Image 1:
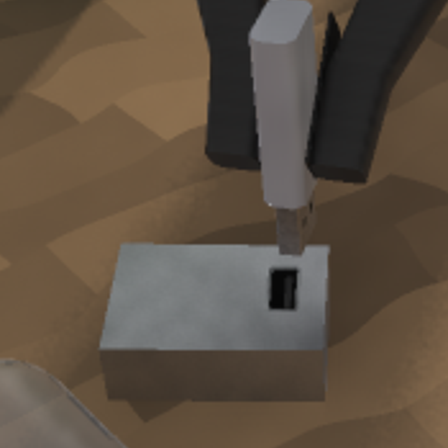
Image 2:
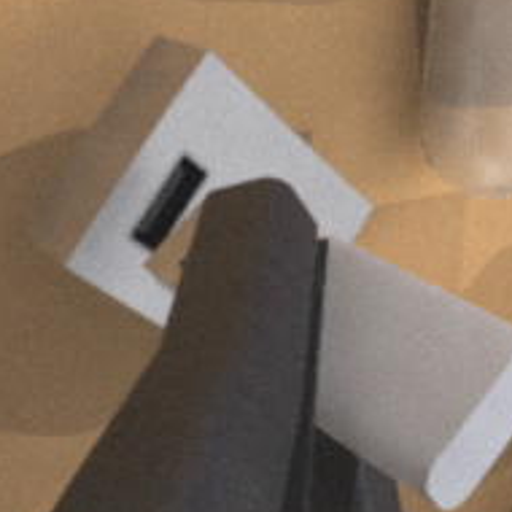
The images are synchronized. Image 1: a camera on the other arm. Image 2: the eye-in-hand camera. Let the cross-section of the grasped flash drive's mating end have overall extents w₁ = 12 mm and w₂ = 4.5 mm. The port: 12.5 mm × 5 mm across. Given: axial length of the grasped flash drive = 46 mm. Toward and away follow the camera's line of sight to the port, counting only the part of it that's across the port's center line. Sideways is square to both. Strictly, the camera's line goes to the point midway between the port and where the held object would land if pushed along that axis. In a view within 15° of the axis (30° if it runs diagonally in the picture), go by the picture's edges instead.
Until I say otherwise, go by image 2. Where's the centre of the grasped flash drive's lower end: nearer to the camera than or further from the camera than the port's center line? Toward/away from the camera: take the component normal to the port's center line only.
Nearer
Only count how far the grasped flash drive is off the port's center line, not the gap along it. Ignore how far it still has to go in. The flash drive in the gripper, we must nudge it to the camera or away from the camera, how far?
Away from the camera, 3.3 mm.
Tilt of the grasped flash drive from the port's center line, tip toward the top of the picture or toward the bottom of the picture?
Up
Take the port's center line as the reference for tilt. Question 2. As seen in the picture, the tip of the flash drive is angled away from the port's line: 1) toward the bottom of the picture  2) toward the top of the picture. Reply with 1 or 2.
2
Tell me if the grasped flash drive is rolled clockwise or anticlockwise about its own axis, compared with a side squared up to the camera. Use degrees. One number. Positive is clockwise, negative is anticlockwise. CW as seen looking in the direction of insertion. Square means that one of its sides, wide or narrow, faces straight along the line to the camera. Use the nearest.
+13
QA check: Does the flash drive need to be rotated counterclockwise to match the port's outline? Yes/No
Yes
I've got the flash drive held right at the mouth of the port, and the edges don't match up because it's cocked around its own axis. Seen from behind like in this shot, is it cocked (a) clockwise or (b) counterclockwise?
a
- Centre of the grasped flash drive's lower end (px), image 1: (297, 238)
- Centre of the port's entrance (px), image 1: (283, 288)
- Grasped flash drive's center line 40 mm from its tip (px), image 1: (283, 51)
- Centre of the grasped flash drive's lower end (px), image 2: (185, 237)
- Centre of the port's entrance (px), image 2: (169, 204)
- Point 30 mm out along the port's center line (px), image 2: (324, 288)
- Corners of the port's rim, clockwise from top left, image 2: (184, 153), (208, 173), (156, 254), (129, 236)
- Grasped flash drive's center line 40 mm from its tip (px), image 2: (439, 395)
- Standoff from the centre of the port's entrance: 10.3 mm
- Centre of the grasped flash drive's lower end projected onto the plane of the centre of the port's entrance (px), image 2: (141, 211)
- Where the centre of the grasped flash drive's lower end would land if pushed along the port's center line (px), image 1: (300, 279)
